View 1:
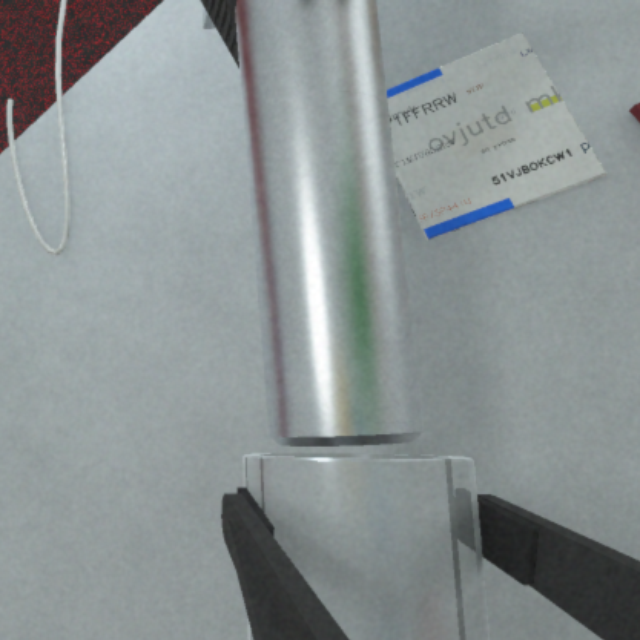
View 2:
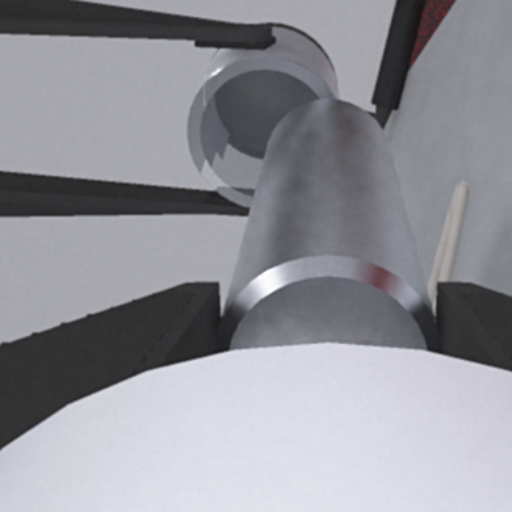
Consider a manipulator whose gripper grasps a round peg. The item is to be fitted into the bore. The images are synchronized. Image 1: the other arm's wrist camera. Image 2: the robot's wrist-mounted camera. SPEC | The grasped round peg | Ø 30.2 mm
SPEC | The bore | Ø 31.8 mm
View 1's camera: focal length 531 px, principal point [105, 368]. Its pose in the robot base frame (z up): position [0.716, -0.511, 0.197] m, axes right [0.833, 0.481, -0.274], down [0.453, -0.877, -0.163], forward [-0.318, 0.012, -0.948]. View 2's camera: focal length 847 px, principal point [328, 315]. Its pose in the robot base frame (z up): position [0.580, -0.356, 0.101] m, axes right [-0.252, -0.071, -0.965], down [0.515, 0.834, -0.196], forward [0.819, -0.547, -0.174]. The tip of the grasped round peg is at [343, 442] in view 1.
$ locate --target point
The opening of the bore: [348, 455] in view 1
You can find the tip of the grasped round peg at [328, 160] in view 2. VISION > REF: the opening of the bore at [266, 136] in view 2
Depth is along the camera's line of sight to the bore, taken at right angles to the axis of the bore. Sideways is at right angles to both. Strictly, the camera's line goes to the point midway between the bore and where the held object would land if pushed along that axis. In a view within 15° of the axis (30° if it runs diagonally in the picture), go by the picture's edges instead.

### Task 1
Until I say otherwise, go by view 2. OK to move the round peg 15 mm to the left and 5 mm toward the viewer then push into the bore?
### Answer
Not yet. Swing the round peg's tail end 2.9° away from the viewer, pivoting on its tip. Then make that move, and guide it straight in.
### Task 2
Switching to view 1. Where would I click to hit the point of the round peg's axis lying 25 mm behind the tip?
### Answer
[332, 327]
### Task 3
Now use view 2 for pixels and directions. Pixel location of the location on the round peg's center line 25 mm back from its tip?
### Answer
[328, 190]
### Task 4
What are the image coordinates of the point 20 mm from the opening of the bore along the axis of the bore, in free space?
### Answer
[262, 161]
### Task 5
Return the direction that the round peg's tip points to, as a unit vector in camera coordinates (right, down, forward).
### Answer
[0.00, -0.42, 0.91]
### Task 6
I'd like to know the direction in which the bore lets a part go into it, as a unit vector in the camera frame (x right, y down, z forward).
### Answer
[-0.03, -0.47, 0.88]
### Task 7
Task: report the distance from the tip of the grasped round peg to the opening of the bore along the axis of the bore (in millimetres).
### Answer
2
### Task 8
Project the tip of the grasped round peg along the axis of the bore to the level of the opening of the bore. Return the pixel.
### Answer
[327, 157]
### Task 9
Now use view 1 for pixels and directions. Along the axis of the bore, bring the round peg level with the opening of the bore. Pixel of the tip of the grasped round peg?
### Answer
[343, 453]
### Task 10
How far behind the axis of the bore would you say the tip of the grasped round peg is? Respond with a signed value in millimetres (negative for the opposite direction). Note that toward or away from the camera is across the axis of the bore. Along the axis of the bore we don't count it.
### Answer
16
